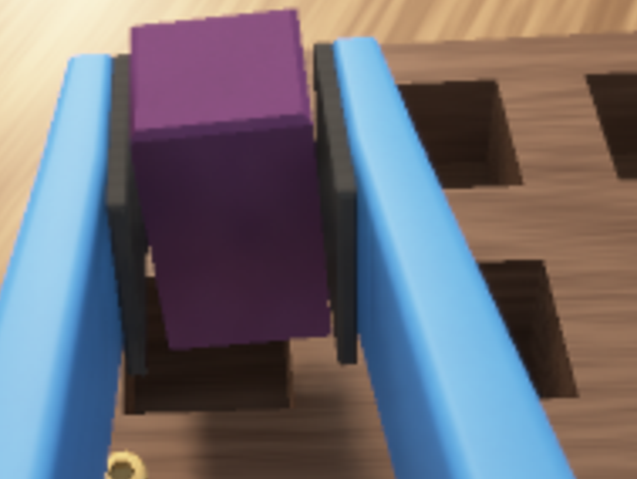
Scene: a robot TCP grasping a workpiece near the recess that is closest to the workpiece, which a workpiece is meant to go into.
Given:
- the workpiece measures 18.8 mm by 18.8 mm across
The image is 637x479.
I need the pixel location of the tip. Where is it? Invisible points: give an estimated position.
(246, 285)
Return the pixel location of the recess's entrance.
(206, 339)
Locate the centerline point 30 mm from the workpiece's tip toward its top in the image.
(220, 102)
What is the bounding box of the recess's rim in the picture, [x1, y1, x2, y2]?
[122, 270, 295, 414]
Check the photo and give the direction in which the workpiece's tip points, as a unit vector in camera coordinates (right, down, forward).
[0.14, 0.77, 0.62]
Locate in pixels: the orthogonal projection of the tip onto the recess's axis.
(202, 291)
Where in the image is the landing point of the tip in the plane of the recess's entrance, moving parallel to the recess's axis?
(249, 334)
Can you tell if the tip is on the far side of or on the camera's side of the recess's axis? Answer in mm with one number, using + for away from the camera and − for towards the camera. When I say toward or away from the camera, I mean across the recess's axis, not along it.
+1
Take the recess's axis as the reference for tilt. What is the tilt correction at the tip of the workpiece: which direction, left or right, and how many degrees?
Left, 4°
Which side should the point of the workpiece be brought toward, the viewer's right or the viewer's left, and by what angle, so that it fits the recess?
The viewer's left, 4°
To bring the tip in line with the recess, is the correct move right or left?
Left
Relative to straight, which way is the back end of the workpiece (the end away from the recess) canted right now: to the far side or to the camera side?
Far side
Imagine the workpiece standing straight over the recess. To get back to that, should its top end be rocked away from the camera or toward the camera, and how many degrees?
Toward the camera, 3 degrees.
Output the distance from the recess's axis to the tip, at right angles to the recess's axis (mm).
5 mm
